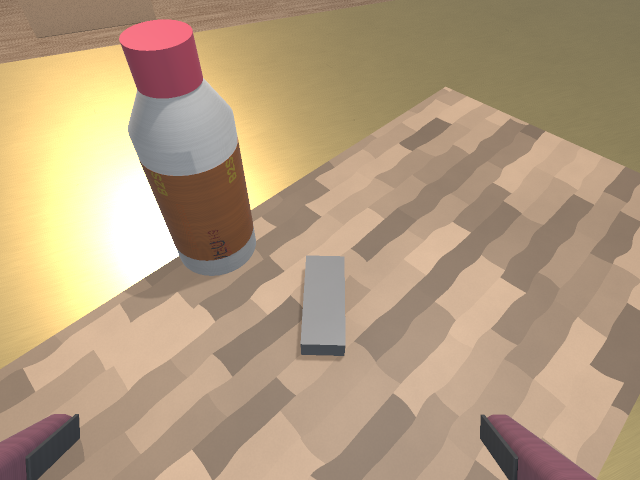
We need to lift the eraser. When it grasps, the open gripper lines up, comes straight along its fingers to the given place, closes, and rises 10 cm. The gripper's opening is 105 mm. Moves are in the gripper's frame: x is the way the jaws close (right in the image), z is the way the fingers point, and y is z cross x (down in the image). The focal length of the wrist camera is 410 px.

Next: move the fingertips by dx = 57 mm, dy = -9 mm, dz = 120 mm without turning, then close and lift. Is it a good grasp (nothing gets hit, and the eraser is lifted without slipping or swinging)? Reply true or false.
false
